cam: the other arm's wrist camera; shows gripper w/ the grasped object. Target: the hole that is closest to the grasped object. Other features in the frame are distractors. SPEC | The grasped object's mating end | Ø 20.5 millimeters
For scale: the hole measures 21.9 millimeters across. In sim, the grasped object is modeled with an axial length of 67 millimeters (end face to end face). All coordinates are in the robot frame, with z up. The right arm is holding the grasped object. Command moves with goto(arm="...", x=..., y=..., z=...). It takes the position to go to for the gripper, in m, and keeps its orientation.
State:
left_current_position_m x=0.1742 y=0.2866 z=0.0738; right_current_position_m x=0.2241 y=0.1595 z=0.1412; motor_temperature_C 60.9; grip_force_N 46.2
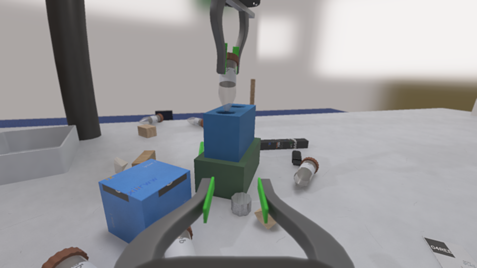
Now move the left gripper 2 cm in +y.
goto(arm="left", x=0.1742, y=0.3066, z=0.0738)
